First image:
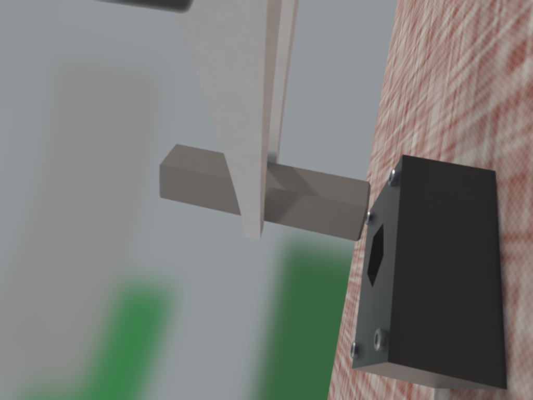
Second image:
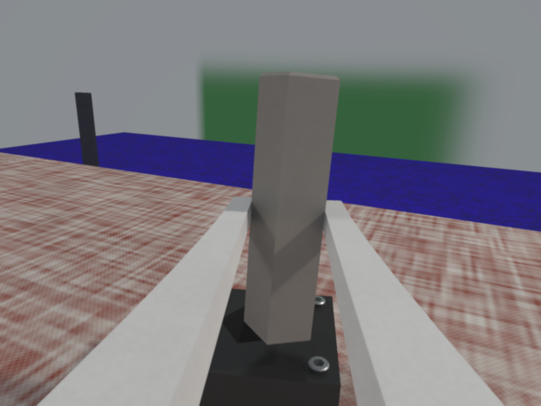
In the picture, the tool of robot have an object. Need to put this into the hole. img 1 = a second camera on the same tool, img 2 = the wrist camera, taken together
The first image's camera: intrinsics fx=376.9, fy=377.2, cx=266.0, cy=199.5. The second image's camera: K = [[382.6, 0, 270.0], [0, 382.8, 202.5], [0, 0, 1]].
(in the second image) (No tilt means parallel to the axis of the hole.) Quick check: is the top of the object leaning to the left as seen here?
No.

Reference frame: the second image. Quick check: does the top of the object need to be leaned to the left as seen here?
Yes.

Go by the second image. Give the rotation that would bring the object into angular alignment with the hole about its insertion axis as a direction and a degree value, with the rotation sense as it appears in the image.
clockwise 3 deg

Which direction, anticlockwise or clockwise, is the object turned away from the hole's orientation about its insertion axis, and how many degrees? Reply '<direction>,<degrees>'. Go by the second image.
anticlockwise,3

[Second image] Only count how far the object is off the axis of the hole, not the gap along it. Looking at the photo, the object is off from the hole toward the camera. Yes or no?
Yes

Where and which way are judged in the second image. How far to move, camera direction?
12.4 mm away from the camera.

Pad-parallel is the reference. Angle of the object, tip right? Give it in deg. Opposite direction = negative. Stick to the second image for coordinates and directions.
-3

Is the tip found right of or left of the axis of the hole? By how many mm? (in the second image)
7.4 mm right

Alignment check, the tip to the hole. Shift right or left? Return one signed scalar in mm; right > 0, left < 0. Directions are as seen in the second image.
-7.4
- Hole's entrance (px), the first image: (375, 255)
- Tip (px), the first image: (364, 213)
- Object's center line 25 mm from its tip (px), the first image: (287, 197)
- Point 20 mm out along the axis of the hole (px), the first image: (316, 242)
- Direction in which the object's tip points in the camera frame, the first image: [0.97, 0.21, -0.16]
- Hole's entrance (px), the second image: (254, 322)
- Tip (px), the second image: (279, 327)
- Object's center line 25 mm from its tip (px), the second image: (287, 242)
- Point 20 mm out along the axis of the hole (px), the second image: (255, 264)
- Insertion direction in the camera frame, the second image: [-0.03, 0.95, 0.30]
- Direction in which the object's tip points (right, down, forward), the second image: [-0.07, 0.97, 0.25]
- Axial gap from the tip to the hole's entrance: 7.3 mm
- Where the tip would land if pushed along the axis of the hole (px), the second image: (278, 349)
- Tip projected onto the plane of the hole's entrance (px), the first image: (387, 218)

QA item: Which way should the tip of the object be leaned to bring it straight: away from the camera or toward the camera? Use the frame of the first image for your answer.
The tip should be leaned 4° away from the camera.

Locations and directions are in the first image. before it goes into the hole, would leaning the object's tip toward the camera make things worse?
yes

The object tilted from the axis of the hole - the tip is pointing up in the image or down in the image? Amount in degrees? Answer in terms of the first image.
1° down
